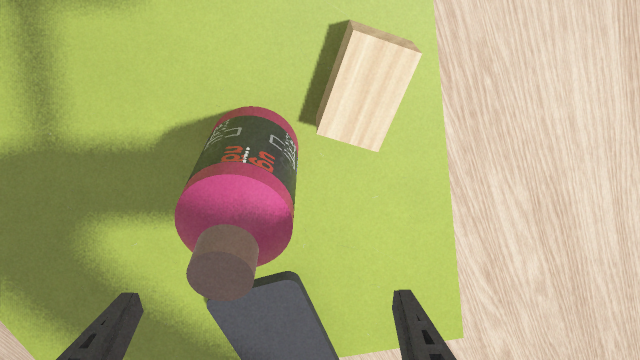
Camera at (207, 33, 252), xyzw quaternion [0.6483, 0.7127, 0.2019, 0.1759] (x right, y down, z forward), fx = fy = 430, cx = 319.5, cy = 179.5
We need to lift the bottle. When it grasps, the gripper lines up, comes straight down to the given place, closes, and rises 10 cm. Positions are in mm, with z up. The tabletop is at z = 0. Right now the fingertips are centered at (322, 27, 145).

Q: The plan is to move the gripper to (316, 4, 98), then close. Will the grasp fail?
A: Yes.
